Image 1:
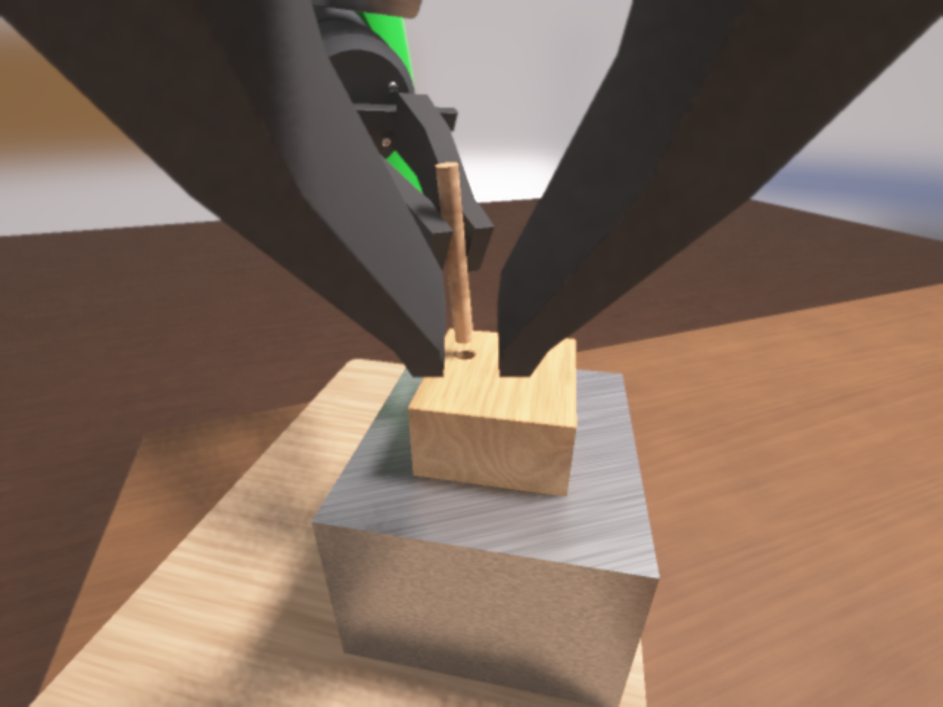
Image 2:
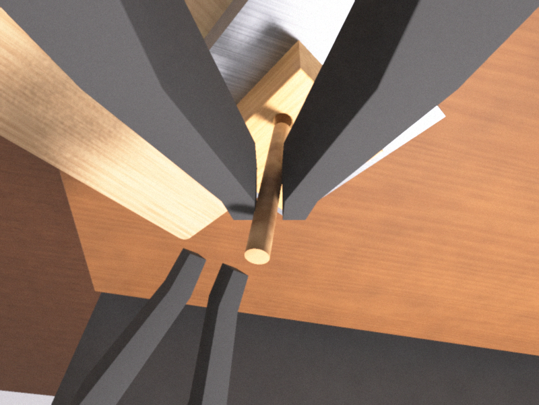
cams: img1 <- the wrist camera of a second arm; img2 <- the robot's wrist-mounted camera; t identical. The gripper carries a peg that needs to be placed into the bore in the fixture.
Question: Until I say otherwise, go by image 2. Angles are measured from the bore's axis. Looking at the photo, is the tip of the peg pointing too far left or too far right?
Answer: It's pointing too far right.
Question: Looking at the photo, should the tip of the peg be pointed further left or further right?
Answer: It should be pointed further left.
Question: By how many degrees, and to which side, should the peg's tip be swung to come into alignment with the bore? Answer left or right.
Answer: 5 degrees, left
